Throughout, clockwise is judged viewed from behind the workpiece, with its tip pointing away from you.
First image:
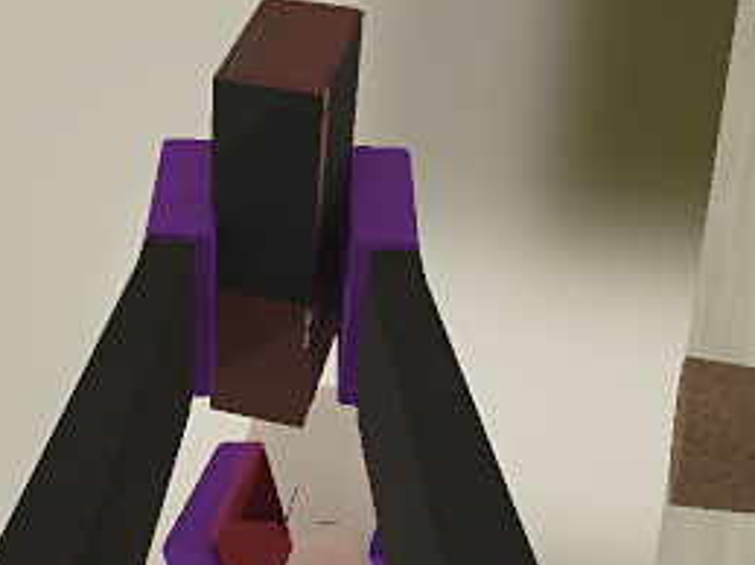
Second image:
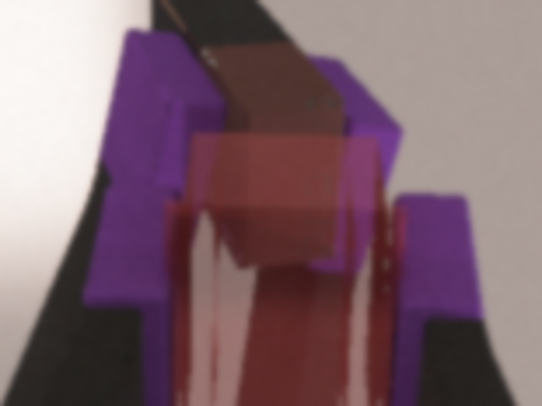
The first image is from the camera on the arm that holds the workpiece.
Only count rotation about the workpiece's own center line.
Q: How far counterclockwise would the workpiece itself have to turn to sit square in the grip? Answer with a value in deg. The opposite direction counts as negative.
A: 13
